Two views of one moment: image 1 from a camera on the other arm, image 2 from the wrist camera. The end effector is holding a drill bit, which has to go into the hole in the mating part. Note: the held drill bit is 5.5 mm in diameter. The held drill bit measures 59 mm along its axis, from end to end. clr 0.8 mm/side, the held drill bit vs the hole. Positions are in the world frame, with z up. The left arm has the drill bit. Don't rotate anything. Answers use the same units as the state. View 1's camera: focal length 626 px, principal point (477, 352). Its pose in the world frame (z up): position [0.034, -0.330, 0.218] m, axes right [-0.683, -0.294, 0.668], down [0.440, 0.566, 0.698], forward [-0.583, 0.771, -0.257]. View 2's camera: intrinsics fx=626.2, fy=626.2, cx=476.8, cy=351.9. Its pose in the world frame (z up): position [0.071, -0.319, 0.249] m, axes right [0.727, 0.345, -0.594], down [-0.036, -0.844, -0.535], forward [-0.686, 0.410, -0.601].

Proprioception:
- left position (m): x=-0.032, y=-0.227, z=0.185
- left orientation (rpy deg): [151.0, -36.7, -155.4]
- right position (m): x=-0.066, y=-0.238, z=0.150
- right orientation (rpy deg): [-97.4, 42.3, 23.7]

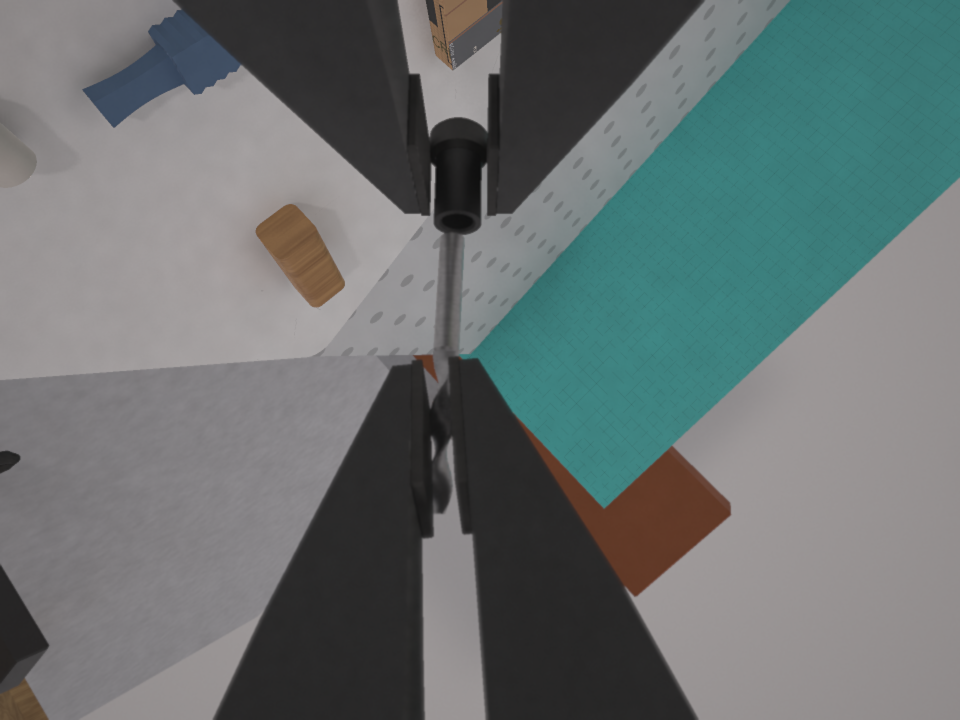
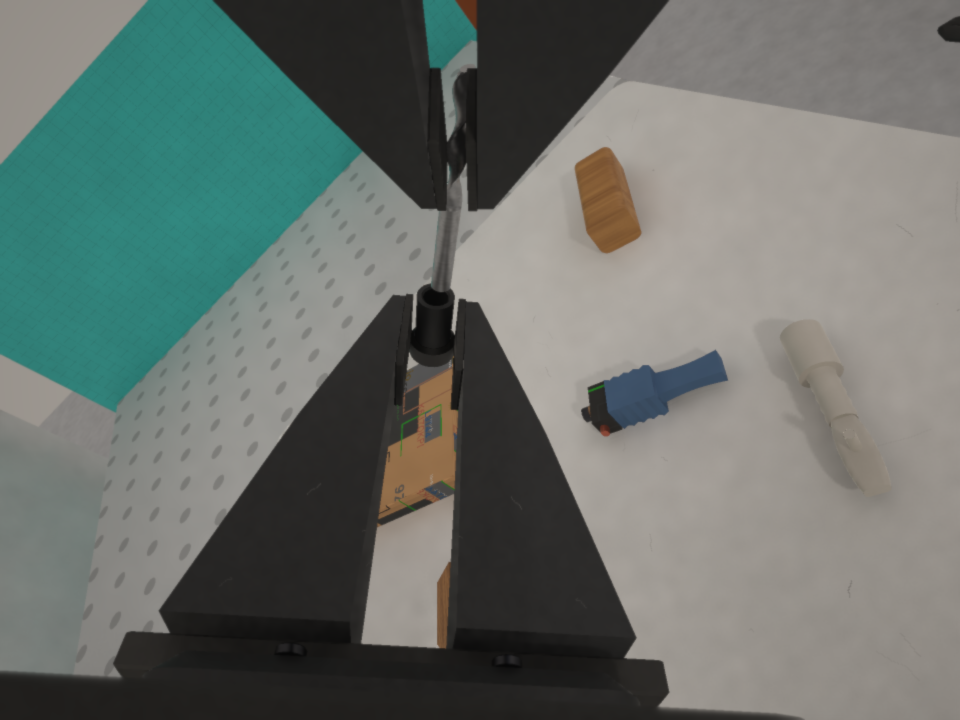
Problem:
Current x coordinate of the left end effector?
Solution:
-0.032
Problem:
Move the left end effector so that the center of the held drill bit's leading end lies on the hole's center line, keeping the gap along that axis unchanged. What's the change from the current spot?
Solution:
x=0.000, y=-0.001, z=0.001
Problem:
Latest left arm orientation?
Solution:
[151.0, -36.7, -155.4]
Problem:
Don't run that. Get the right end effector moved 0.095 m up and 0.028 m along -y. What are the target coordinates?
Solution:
x=-0.066, y=-0.266, z=0.245
